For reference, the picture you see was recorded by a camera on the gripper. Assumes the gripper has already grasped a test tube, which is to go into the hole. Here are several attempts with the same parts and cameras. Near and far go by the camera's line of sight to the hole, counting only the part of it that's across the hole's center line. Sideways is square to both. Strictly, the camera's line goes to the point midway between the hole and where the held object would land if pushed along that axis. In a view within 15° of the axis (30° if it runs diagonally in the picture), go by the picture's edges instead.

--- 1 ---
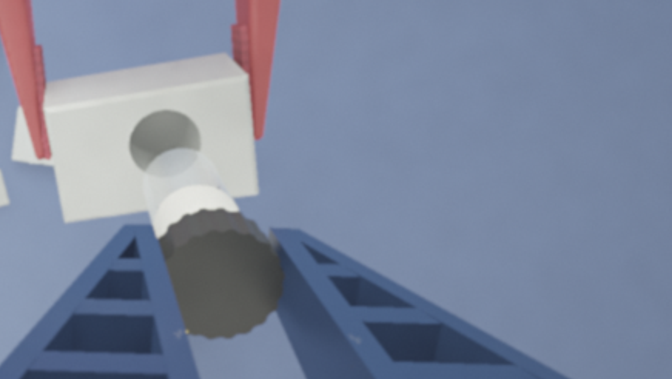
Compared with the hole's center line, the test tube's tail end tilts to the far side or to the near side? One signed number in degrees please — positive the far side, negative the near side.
0

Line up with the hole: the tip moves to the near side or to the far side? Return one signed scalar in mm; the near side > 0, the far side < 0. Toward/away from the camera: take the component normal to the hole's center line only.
0.0
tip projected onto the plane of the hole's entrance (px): [165, 144]

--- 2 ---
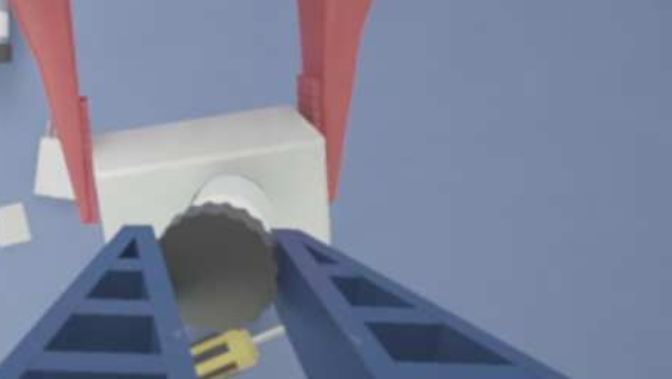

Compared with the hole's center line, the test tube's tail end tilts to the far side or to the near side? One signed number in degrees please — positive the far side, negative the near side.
-18

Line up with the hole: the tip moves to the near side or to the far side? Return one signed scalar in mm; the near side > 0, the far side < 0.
-2.5
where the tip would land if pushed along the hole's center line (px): [227, 202]
